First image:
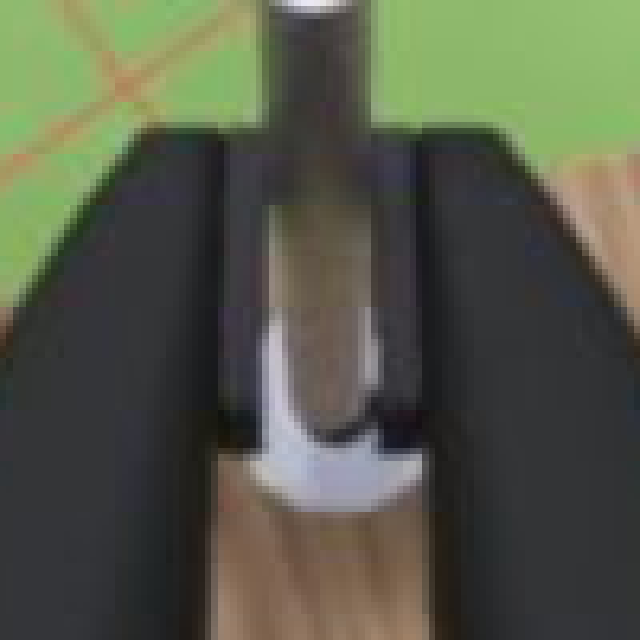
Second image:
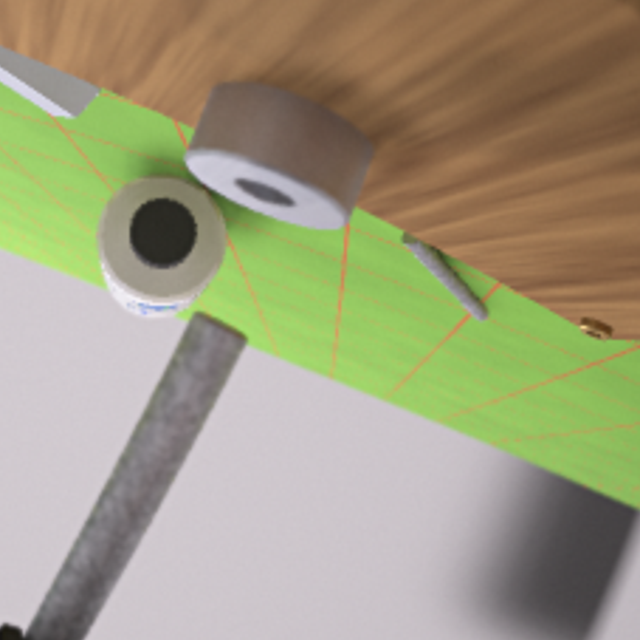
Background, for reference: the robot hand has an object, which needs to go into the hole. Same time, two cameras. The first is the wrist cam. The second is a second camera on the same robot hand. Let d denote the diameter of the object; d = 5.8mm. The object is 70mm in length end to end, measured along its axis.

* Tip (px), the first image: (326, 394)
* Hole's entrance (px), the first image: (337, 407)
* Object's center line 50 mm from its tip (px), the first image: (318, 123)
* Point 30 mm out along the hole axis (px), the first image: (338, 368)
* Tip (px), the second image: (222, 323)
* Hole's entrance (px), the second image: (265, 193)
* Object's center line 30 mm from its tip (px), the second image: (82, 586)
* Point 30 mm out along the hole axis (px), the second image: (144, 488)
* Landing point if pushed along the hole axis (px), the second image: (272, 197)
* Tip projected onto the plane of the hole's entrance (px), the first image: (327, 409)

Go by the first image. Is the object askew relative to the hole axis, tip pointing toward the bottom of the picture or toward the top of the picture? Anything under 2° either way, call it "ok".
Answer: Down

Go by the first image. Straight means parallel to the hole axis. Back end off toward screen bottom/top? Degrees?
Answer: Toward screen top, 12°

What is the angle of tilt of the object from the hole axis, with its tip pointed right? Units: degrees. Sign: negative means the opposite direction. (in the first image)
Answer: 0
